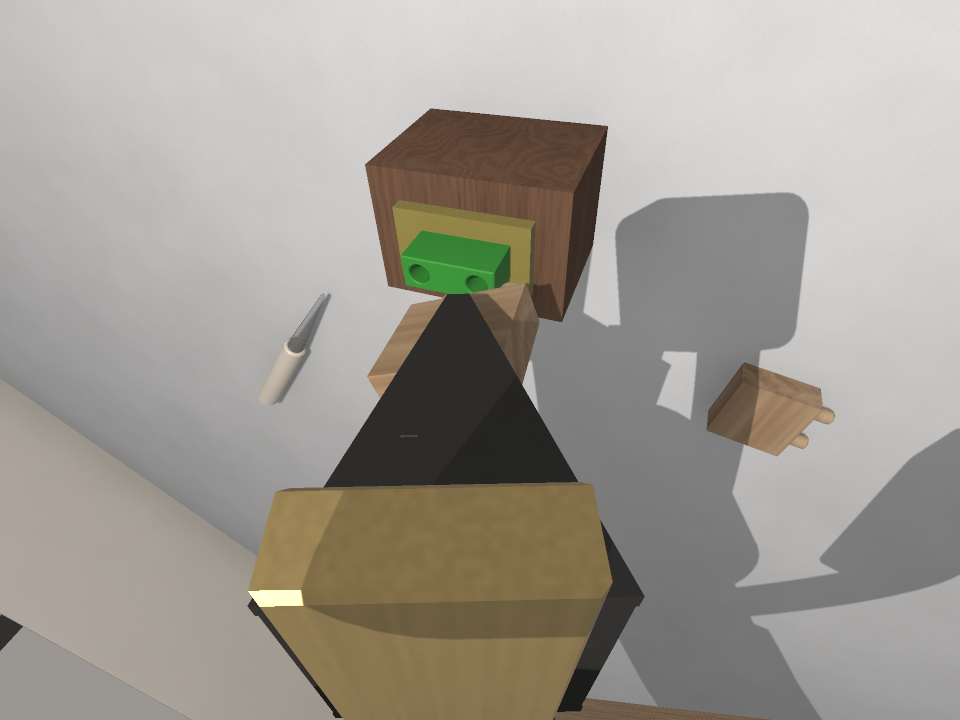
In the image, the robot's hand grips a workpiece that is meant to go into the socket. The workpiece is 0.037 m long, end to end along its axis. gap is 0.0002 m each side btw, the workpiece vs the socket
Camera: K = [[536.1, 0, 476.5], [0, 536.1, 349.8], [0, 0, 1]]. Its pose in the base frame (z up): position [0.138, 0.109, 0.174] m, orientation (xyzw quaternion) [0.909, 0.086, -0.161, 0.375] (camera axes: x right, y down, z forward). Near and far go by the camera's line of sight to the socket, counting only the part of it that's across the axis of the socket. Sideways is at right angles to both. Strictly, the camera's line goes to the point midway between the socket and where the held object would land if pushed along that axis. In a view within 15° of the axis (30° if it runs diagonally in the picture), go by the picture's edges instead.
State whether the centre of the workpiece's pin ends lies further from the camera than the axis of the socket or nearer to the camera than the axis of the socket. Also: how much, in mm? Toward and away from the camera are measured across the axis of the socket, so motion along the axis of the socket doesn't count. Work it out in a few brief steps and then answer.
Leading end at [481, 296], socket at [447, 280]
Gap along the axis ≈ 4.3 mm
Pushed straight in, it lands at [486, 287]
Its miss has a component of 15.8 px nearer to the camera
Scale that way ≈ 2.69 px/mm
Offset = 15.8 / 2.69 = 5.9 mm
Answer: 5.9 mm nearer

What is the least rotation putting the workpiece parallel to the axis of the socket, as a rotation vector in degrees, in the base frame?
[5, -6, 0]

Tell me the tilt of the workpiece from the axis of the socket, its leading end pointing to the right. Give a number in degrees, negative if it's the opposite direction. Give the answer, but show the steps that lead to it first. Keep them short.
Leading end at [481, 296]
10 mm back along its center line: [471, 317]
If it were straight, that would be at [467, 319]
The difference has a component of 2.5 px to the right
At about 3.96 px/mm, that's 2.5 / 3.96 = 0.6 mm
Its tail end leans asin(0.6 / 10) = 3° that way, so its leading end points to the left
Answer: -3

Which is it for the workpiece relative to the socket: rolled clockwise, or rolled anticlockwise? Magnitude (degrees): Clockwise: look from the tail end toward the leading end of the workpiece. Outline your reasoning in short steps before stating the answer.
Across its leading end, its midline runs from [443, 303] to [521, 288]
Matched to the socket, that would run from [440, 291] to [523, 301]
So it's rolled about 20° anticlockwise
Answer: 20° anticlockwise

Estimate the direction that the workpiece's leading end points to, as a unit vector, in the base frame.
[-0.11, -0.09, -0.99]

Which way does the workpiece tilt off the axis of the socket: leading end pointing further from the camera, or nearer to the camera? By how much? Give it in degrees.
7° further

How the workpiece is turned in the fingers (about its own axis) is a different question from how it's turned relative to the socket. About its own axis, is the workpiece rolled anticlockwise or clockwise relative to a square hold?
Anticlockwise

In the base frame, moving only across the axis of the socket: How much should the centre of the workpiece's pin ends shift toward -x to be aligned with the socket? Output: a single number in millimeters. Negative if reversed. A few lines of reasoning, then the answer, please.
Move to the right ≈ -10.1 mm, along [0.91, -0.41, 0.00]
Move further from the camera ≈ 5.9 mm, along [-0.41, -0.91, 0.00]
x: -10.1 × 0.91 + 5.9 × -0.41 = -11.6 mm
Answer: +11.6

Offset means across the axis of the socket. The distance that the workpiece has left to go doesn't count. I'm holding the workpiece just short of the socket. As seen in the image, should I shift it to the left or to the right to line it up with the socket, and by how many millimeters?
To the left, 10.1 mm

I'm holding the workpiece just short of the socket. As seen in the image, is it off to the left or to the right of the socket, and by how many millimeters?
To the right, 10.1 mm
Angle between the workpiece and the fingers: 16°
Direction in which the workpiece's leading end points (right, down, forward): [0.25, -0.62, 0.75]
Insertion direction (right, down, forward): [0.36, -0.65, 0.67]
